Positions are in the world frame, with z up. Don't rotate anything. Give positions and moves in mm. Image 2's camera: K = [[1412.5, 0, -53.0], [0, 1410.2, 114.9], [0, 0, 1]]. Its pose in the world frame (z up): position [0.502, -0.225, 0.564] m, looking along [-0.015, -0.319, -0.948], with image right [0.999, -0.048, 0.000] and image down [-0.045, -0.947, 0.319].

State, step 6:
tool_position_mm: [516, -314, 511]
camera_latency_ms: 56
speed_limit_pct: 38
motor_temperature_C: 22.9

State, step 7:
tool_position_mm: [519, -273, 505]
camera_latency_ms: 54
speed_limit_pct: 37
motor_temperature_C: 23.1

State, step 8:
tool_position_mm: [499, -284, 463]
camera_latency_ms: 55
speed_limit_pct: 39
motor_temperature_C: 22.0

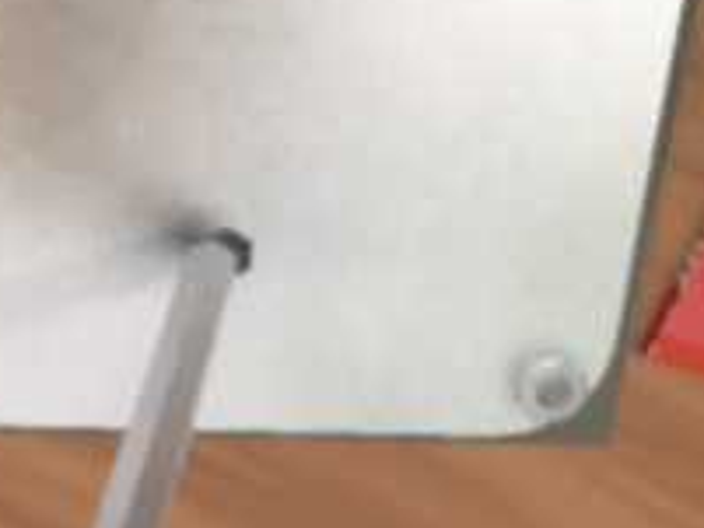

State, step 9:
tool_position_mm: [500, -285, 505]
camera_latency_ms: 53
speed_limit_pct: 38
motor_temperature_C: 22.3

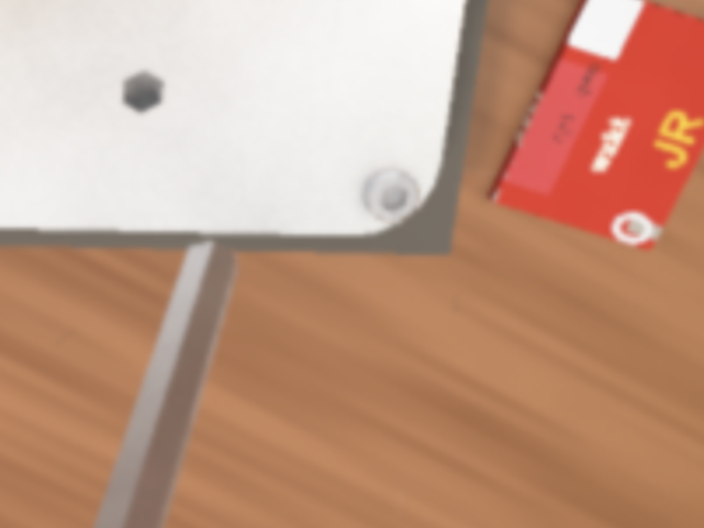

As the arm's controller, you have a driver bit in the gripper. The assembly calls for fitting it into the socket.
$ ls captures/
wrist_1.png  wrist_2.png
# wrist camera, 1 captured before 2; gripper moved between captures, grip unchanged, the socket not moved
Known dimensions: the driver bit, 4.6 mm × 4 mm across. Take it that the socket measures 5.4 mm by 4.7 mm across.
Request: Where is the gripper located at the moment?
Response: [500, -285, 505]

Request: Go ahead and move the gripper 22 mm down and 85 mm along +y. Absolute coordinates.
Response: [500, -200, 483]

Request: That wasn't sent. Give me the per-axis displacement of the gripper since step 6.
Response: [-16, 29, -6]

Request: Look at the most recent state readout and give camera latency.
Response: 53 ms
